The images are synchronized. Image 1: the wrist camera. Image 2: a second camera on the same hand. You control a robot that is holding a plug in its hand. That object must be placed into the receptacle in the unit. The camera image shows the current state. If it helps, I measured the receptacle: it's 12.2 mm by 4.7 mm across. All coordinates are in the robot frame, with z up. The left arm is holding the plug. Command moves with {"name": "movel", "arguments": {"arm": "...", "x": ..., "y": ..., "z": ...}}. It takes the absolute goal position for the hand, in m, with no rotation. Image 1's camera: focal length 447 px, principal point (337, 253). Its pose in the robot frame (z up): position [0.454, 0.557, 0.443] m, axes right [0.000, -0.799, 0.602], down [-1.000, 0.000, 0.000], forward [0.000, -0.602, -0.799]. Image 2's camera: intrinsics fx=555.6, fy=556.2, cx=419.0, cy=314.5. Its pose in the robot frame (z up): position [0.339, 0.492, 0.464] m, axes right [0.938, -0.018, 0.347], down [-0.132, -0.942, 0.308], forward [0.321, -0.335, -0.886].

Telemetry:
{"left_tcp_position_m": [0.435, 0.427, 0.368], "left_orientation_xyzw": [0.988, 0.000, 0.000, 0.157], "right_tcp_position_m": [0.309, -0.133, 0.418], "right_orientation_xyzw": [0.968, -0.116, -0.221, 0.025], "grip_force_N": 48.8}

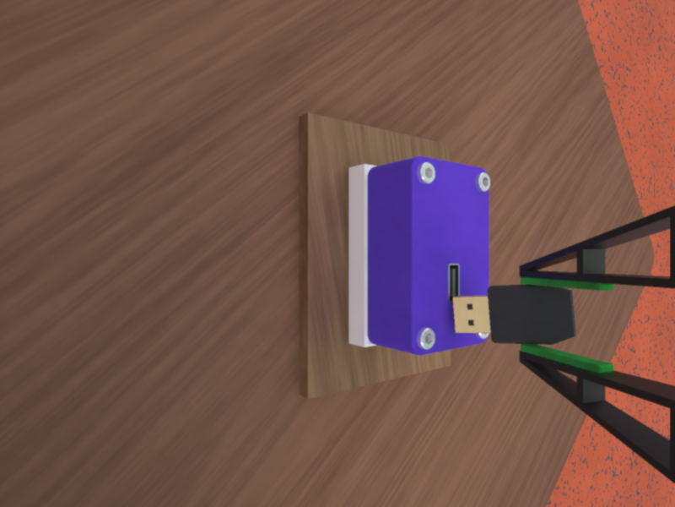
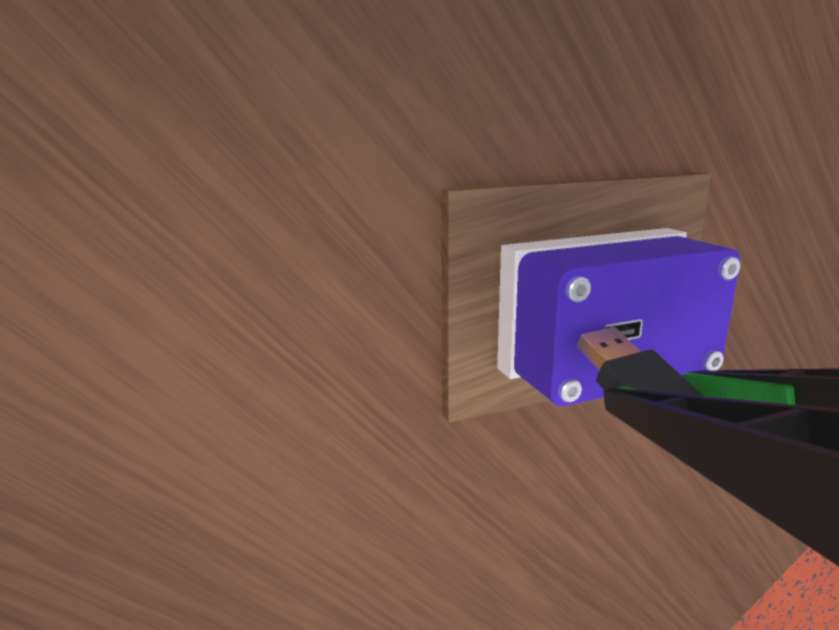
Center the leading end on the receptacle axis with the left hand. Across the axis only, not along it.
{"name": "movel", "arguments": {"arm": "left", "x": 0.445, "y": 0.426, "z": 0.368}}
